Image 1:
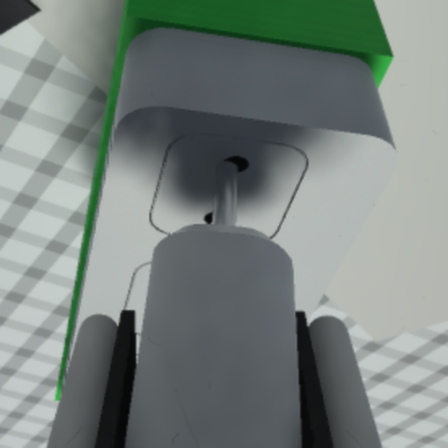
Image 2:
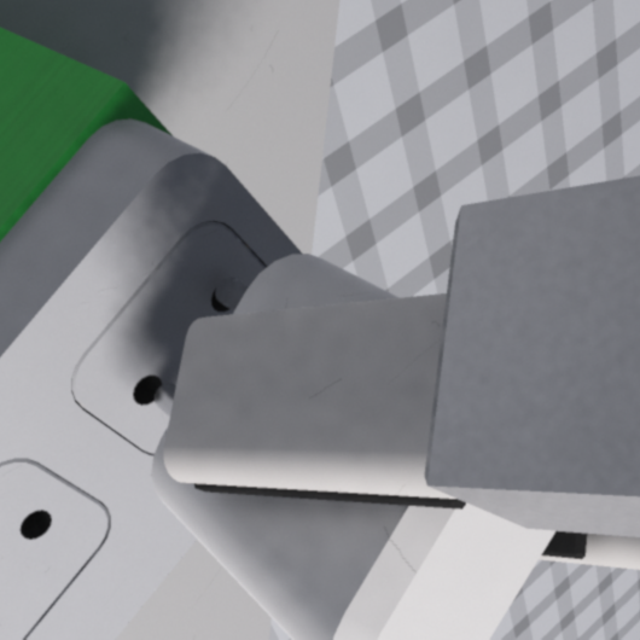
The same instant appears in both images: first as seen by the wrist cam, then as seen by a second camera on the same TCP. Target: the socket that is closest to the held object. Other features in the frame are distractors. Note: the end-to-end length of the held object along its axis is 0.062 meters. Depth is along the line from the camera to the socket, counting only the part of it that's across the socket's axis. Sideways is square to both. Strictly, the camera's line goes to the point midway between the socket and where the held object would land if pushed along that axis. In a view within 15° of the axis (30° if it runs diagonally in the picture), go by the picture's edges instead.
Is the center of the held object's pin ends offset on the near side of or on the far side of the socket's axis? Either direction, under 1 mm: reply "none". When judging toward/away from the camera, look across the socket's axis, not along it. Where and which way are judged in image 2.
none
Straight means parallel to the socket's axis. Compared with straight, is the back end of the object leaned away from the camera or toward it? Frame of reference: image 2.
Toward the camera
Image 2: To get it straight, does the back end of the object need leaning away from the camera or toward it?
Away from the camera
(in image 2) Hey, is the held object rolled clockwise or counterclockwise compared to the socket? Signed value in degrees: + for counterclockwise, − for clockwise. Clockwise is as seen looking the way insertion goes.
+12
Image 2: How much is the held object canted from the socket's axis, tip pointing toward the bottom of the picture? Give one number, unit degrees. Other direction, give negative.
0
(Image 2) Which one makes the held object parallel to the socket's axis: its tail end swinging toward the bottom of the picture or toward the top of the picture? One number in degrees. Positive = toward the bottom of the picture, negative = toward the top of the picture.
0
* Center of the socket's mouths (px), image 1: x=225, y=192
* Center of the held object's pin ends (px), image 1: x=226, y=196
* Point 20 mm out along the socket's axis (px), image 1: x=228, y=298
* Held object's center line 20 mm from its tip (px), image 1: x=221, y=303
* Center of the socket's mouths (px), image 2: x=186, y=343
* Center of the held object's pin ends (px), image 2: x=195, y=342
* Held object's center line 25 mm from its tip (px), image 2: x=286, y=409
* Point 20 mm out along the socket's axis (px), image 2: x=261, y=400
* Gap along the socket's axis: 1.4 mm
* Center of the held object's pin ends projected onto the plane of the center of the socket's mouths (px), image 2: x=190, y=338
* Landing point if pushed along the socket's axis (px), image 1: x=226, y=189
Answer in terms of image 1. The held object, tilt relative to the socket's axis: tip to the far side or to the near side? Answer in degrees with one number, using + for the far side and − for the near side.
+1
